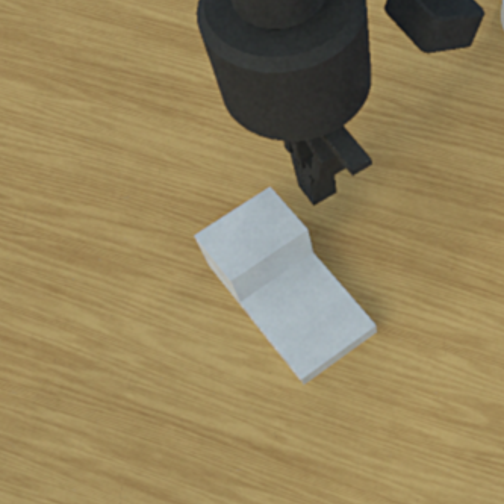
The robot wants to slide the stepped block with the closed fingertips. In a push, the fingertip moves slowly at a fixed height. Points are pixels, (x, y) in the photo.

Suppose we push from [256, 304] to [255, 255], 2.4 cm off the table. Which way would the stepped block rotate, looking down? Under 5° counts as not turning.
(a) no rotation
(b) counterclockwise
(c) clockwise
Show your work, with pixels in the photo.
In the photo, it goes mostly up.
The center of mass is at [272, 269]. Projected to the push's height, it's at [270, 262].
The push's line passes left of the center of mass.
Pushing up, left of the center of mass, turns it clockwise.
Answer: c
